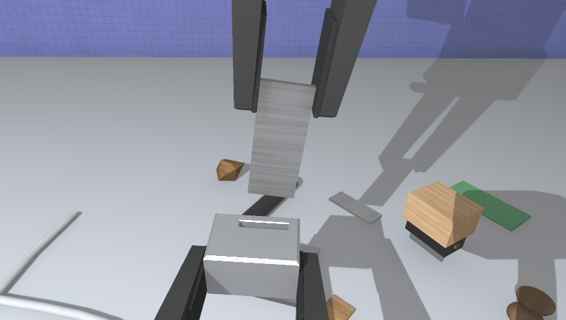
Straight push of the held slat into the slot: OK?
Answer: Not yet. Swing the held slat's back end 5.1° left, pivoting on its leading end. Move the held slat 2.4 mm left and 8.2 mm toward the camera. Then push it straight in.
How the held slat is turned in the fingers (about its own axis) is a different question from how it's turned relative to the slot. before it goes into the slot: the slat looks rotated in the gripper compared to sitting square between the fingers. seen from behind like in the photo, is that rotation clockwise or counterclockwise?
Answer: clockwise
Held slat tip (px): [270, 194]
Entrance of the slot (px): [263, 224]
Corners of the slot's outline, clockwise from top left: [240, 220], [288, 223], [288, 229], [239, 226]
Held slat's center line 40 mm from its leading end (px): [284, 105]
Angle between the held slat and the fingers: 0.0°
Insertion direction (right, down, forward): [-0.04, 0.80, 0.60]
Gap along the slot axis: 8.9 mm
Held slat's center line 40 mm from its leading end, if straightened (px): [273, 104]
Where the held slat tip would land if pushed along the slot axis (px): [270, 210]
